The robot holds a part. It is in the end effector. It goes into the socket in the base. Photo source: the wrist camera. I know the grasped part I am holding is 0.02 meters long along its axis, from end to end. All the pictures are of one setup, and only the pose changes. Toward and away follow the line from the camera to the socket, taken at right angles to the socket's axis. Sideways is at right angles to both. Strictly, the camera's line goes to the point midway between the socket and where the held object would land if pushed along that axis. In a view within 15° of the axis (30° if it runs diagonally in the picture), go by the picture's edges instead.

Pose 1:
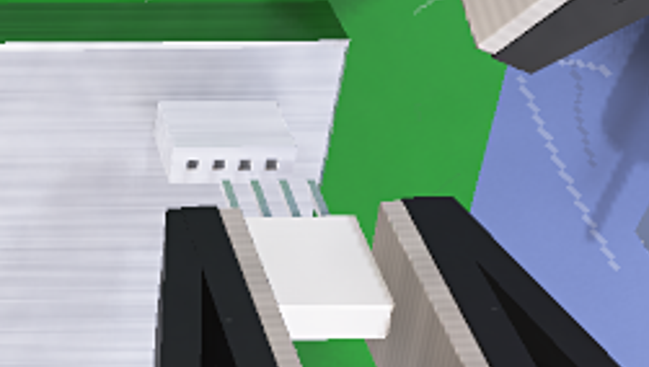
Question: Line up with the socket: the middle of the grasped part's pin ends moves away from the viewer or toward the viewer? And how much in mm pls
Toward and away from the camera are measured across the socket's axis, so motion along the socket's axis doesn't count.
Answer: away, 4.9 mm
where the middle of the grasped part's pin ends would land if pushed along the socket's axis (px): [241, 118]

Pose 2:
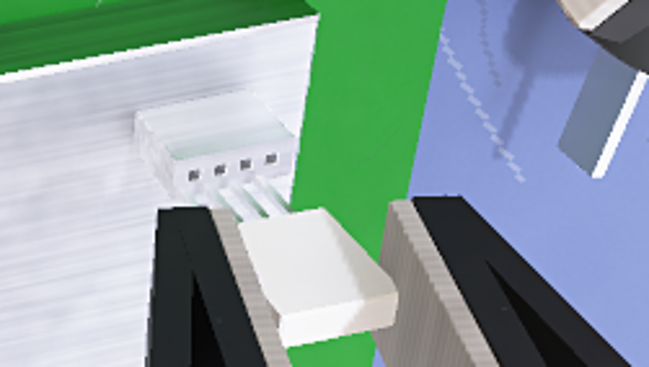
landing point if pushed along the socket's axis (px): [212, 176]

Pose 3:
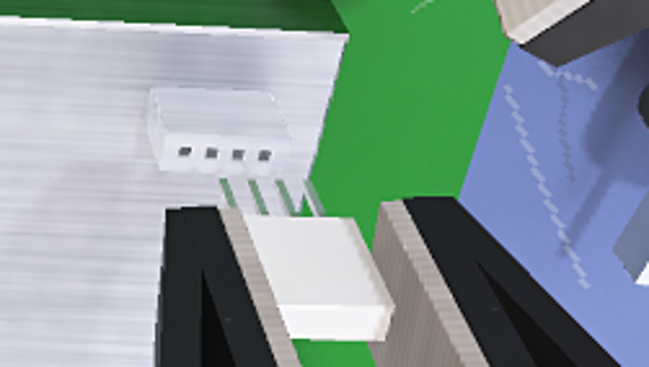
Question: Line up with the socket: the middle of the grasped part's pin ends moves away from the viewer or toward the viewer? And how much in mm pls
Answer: away, 1.0 mm
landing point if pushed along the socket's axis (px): [245, 138]

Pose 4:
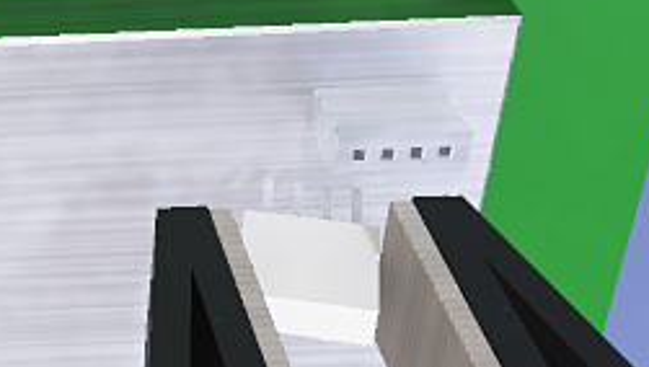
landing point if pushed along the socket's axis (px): [308, 178]

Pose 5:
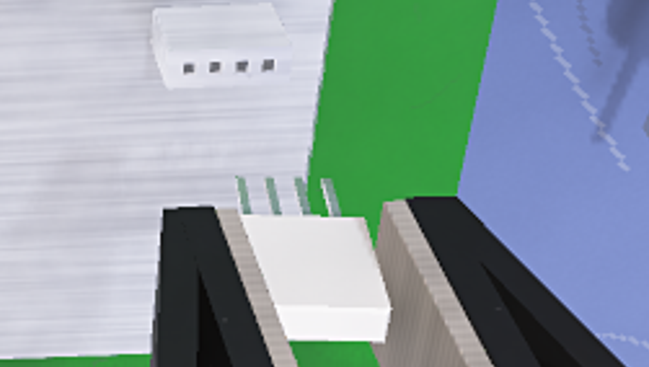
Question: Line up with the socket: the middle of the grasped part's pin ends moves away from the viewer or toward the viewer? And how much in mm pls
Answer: toward, 2.8 mm
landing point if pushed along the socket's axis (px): [243, 87]
